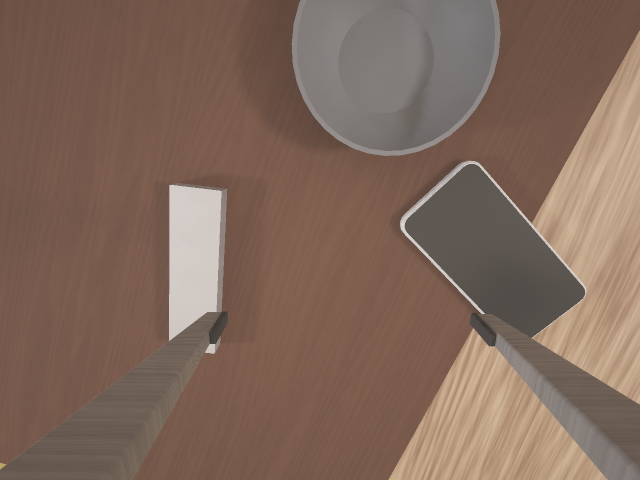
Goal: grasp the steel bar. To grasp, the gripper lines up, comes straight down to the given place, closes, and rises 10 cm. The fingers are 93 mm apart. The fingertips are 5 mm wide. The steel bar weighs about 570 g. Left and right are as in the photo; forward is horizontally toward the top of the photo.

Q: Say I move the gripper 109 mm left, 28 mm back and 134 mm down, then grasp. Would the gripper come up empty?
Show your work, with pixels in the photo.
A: Open fingertips: (141, 268) and (257, 268)
Their height above the table: 2 mm
Way in: clear.
The fingers overlap it by 12 mm from their tips.
Width at the pads: 37 mm
Once gripped, the pads press on it about 5° from head-on.
Weight: about 570 g
Center of mass: (197, 271), 1 mm horizontally from the middle of where it's gripped
The pads can hold that.
Answer: No.
